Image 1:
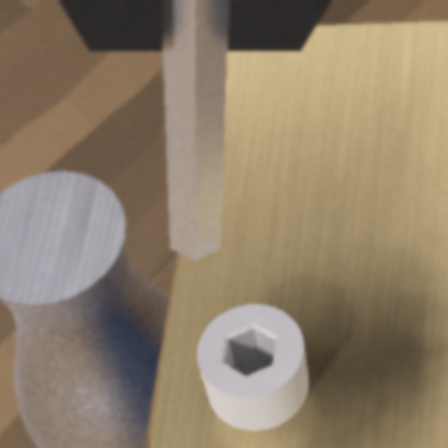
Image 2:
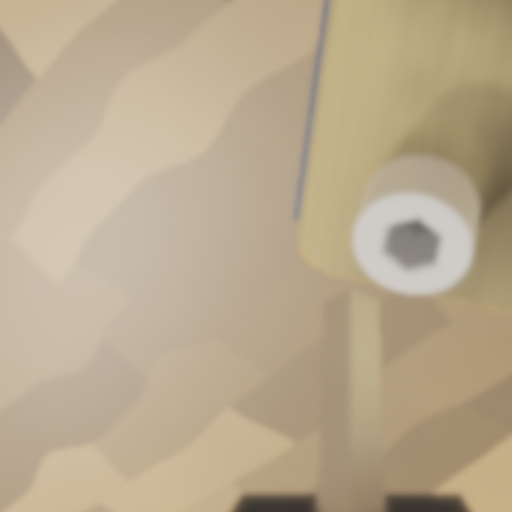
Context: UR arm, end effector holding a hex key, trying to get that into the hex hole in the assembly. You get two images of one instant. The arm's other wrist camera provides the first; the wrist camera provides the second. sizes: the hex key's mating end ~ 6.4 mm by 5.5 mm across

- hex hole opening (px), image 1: (250, 349)
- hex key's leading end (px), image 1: (195, 238)
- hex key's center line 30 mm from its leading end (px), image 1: (195, 20)
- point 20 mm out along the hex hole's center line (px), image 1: (227, 248)
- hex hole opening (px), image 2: (412, 245)
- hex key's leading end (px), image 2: (351, 311)
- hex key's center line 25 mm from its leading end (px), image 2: (351, 494)
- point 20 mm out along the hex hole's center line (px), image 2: (386, 354)
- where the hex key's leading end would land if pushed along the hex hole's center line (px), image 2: (378, 216)
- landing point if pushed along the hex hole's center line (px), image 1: (219, 329)

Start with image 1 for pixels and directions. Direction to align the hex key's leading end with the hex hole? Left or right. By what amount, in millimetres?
right, 3 mm

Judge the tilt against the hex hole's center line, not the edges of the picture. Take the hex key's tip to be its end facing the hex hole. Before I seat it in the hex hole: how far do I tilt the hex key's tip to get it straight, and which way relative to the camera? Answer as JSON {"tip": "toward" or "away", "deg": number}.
{"tip": "toward", "deg": 4.2}

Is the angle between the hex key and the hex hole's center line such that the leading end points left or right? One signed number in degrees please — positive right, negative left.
-9.0

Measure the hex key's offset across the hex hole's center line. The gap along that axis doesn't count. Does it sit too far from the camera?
Yes.

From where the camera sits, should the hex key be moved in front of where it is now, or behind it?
in front
